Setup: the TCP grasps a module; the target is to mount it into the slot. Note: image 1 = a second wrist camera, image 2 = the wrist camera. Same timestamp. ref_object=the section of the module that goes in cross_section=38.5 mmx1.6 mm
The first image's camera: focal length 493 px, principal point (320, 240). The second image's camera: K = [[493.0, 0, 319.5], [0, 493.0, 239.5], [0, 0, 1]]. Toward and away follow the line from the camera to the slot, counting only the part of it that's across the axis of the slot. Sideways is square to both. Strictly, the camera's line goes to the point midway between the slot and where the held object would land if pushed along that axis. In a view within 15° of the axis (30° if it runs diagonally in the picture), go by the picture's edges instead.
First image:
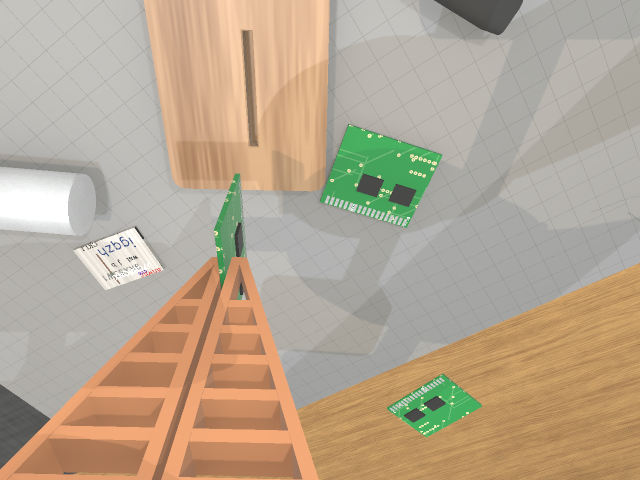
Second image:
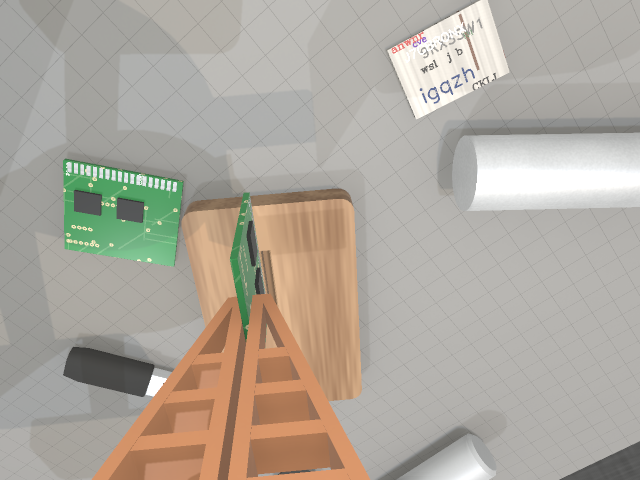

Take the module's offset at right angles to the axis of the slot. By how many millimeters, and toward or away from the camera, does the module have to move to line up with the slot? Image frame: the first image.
34.2 mm toward the camera.
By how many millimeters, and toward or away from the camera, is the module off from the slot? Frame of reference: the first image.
34.2 mm away from the camera.
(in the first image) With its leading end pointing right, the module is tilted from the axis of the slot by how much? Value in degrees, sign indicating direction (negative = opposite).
0
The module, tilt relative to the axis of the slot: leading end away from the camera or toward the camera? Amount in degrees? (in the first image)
0°
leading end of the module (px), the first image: (242, 225)
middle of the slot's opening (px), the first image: (250, 92)
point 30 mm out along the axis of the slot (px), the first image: (236, 121)
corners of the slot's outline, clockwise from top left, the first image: (242, 31), (251, 31), (257, 146), (249, 146)
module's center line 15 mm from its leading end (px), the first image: (235, 250)
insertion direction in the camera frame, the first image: [0.02, -0.54, 0.84]
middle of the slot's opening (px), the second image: (271, 297)
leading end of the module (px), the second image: (256, 254)
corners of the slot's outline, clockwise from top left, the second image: (260, 251), (269, 251), (281, 338), (274, 339)
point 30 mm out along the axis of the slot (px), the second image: (268, 352)
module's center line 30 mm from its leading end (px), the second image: (248, 319)
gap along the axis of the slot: 29.3 mm
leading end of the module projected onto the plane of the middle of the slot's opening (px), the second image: (261, 209)
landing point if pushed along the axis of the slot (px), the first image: (253, 186)
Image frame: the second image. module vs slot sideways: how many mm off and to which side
6.0 mm, left
